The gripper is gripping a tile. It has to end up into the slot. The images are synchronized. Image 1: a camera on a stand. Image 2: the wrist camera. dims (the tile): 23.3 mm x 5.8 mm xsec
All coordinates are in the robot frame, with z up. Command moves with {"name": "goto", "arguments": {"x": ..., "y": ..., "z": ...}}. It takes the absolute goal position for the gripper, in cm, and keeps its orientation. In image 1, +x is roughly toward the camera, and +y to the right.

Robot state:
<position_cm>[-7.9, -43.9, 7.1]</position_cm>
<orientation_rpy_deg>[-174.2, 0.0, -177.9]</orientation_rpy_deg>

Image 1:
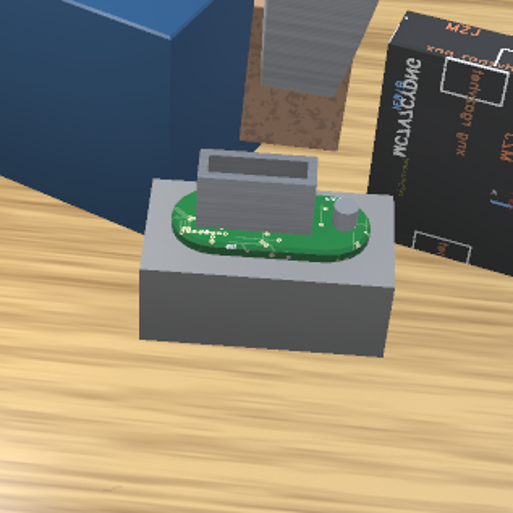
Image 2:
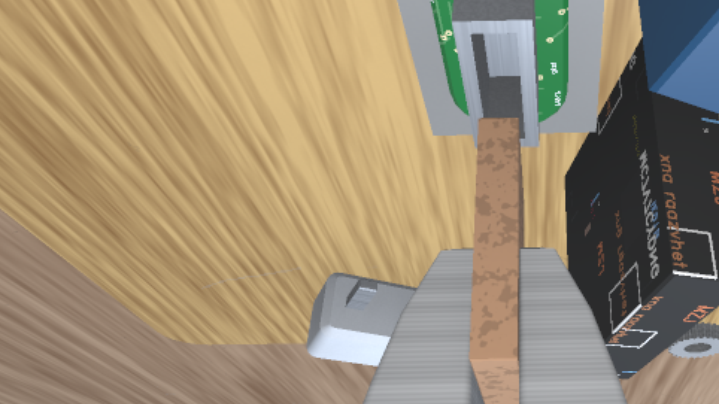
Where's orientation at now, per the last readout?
[-174.2, 0.0, -177.9]
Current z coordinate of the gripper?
7.1
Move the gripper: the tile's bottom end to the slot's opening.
{"name": "goto", "arguments": {"x": -7.9, "y": -44.6, "z": 6.2}}
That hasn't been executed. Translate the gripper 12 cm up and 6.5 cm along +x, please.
{"name": "goto", "arguments": {"x": -1.4, "y": -43.9, "z": 19.1}}
